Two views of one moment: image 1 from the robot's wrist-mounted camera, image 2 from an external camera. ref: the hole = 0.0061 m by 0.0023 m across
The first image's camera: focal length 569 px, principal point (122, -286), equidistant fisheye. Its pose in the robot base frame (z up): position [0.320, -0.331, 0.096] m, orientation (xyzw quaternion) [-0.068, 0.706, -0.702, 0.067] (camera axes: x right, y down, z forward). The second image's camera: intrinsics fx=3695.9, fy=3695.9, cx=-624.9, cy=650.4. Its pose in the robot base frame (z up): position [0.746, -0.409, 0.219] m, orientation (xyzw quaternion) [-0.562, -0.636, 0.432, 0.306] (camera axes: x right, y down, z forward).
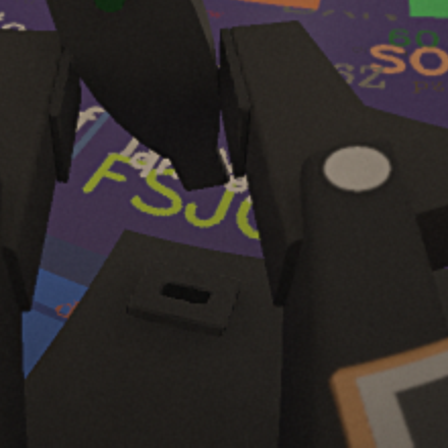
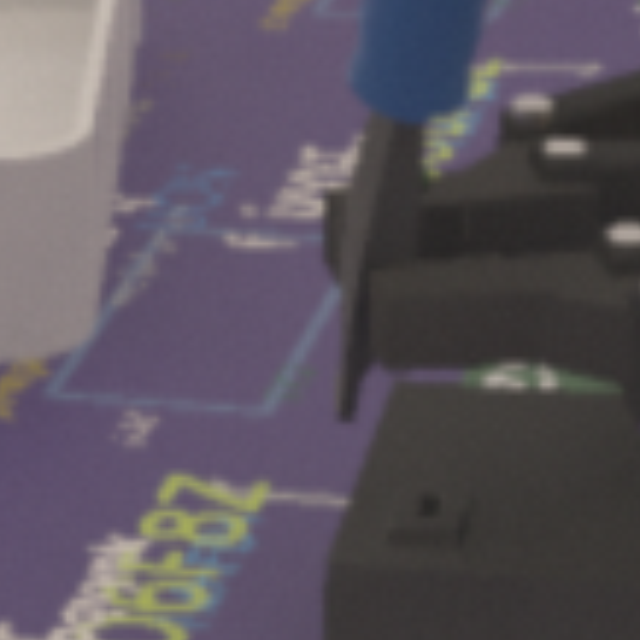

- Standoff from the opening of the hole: 12.9 mm

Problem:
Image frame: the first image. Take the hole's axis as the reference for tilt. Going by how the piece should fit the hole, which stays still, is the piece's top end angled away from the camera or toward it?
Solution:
The top end is angled 6.8 degrees toward the camera.

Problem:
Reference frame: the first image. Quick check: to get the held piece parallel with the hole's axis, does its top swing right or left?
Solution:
Right

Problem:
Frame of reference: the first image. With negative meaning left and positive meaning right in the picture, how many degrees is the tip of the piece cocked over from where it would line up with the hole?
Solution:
18.3°
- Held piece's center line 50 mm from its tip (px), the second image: (410, 71)

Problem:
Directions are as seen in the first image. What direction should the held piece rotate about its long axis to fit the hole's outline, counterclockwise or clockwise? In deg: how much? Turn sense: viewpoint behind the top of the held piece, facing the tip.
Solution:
Clockwise, 15.7°

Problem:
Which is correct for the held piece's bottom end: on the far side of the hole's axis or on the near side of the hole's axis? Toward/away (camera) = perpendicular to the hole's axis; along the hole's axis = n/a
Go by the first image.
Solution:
Far side

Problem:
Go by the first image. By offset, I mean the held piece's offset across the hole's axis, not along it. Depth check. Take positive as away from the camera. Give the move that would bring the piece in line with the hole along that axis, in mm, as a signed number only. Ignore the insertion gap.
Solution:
-10.4
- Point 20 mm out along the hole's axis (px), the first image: (196, 204)
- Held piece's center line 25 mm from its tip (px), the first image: (145, 49)
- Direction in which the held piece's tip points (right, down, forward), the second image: [0.04, 0.70, 0.71]
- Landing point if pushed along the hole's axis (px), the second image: (341, 503)
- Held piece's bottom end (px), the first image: (207, 182)
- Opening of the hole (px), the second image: (429, 505)
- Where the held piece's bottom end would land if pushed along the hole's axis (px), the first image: (200, 237)
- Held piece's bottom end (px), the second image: (343, 406)
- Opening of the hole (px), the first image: (185, 292)
